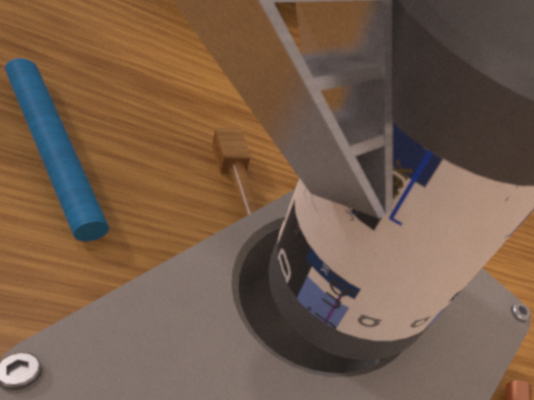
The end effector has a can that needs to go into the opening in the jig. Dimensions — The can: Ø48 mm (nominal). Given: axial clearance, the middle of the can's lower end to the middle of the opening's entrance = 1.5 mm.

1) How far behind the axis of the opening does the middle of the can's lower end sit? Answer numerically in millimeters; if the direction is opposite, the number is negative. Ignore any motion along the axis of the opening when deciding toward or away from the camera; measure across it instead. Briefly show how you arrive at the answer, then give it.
Bottom at (353, 284), opening at (332, 286)
Gap along the axis ≈ 1.5 mm
Pushed straight in, it lands at (351, 287)
Its miss has a component of 8.3 px away from the viewer
Scale that way ≈ 2.82 px/mm
Offset = 8.3 / 2.82 = 2.9 mm
Answer: 2.9

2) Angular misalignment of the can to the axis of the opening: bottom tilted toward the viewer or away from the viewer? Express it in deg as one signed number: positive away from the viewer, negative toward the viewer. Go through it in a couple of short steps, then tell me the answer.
Bottom at (353, 284)
50 mm back along its center line: (428, 160)
If it were straight, that would be at (428, 160)
The difference has a component of 0.1 px away from the viewer
At about 2.62 px/mm, that's 0.1 / 2.62 = 0.0 mm
Its rear end leans asin(0.0 / 50) = 0° that way
Answer: 0

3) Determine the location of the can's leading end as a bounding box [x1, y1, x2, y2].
[275, 224, 422, 355]

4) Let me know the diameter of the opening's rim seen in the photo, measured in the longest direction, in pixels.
178

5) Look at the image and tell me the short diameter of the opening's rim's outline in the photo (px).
144

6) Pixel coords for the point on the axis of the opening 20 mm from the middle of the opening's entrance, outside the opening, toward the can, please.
(356, 244)

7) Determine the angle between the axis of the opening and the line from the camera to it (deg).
37

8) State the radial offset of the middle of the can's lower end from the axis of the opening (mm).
5.7
